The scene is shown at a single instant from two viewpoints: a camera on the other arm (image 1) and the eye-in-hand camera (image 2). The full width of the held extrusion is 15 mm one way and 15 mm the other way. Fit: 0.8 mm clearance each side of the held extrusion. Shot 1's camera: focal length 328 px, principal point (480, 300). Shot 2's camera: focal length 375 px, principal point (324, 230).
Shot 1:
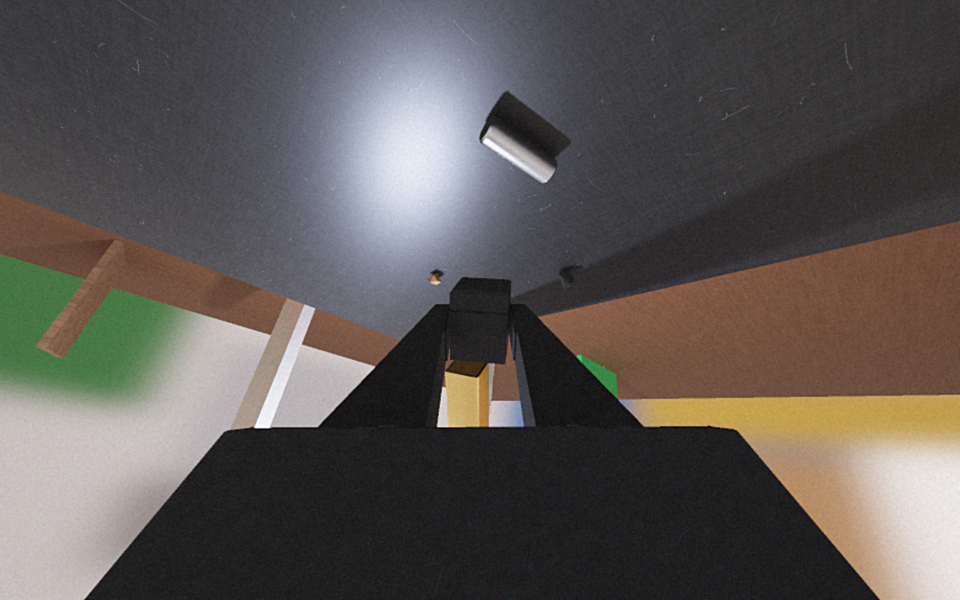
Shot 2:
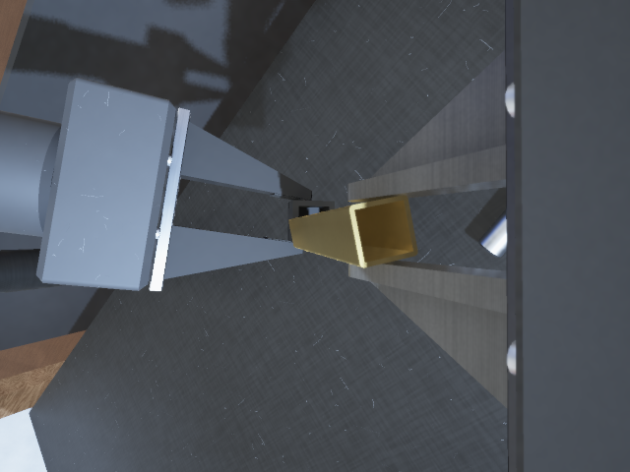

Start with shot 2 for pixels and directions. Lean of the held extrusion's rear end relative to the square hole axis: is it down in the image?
No
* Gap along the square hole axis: 5 mm
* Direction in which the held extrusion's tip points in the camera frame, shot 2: [-0.22, 0.00, 0.98]
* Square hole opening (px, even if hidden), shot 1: (481, 349)
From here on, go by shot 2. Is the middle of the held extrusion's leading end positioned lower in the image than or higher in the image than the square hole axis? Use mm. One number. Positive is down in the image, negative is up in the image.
5
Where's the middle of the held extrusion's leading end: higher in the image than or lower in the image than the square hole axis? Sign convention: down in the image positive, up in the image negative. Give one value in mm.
5
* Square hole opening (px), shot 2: (313, 221)
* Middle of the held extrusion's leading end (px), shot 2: (305, 230)
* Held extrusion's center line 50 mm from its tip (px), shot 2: (326, 230)
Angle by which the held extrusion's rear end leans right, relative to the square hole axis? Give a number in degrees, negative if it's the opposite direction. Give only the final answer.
2
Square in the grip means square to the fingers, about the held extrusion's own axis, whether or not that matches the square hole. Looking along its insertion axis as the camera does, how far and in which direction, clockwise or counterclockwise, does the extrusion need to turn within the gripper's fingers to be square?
It needs to turn 11° clockwise in the fingers.
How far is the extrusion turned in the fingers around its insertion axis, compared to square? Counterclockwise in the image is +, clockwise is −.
11°
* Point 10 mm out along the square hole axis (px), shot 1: (480, 369)
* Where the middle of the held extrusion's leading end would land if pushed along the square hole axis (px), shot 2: (303, 230)
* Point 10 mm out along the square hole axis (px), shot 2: (316, 221)
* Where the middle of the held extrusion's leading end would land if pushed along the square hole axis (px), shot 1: (467, 354)
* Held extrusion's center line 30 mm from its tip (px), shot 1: (469, 422)
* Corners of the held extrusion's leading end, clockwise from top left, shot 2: (288, 219), (316, 214), (321, 242), (294, 248)
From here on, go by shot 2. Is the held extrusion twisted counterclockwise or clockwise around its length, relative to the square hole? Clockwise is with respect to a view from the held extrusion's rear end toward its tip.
Counterclockwise
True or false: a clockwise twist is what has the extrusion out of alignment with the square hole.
False
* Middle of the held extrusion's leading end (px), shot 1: (467, 365)
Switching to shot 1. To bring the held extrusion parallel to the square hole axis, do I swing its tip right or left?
Right
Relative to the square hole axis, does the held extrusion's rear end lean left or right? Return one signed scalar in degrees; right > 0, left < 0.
2
